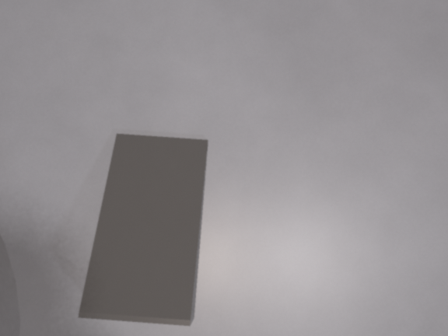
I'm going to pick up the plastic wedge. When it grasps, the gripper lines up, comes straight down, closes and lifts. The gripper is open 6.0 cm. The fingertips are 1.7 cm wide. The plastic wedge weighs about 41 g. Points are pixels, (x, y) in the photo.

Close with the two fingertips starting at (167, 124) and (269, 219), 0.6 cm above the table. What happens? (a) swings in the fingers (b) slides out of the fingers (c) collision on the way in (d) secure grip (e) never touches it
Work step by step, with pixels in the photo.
Way in: clear.
The fingers overlap it by 0.4 cm from their tips.
They meet a corner or a slope.
That's too steep for friction to hold.
Answer: b
